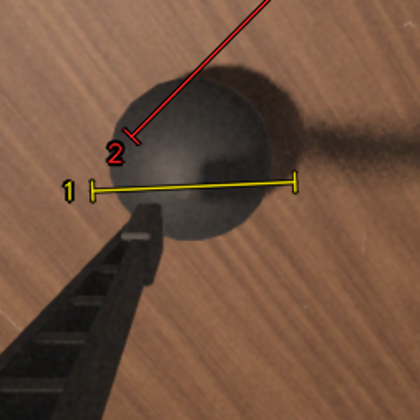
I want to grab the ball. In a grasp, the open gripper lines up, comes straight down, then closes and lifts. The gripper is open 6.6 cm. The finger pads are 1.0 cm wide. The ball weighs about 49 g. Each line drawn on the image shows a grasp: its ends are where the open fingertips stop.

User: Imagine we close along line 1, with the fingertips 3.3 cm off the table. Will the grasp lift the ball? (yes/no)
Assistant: yes
